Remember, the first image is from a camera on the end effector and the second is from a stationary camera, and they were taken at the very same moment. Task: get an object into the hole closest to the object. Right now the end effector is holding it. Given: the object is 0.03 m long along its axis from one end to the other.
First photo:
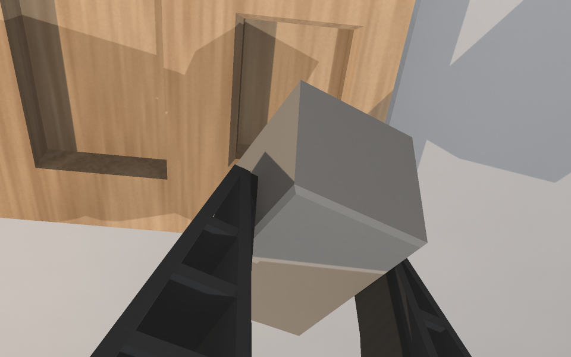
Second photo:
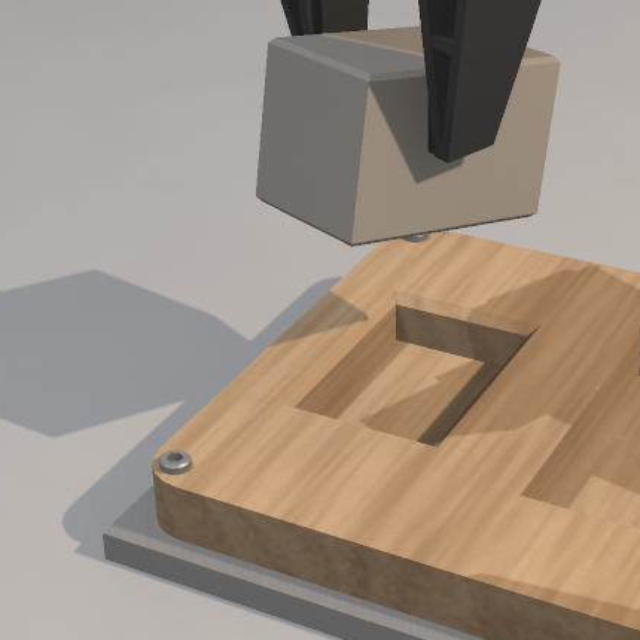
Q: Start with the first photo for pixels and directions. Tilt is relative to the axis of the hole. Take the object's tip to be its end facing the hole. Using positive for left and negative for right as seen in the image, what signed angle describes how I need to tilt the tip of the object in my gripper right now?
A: 3°

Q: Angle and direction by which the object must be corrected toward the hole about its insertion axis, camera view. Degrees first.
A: 25° counterclockwise

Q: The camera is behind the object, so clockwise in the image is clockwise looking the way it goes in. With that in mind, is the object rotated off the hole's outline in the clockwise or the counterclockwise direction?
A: It's rotated off in the clockwise direction.

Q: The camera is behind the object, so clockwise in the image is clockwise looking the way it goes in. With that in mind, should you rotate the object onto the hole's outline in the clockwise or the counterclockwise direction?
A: Rotate it in the counterclockwise direction.

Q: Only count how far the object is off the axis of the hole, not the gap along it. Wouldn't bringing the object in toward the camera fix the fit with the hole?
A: No

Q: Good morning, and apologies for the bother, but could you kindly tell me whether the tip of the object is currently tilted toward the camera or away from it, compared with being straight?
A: Toward

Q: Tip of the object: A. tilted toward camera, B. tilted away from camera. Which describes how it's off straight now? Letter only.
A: A

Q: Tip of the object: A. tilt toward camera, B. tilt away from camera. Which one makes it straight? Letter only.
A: B

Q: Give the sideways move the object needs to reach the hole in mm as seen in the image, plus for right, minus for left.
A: -3.3 mm

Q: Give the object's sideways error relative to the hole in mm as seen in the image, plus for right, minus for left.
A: +3.3 mm
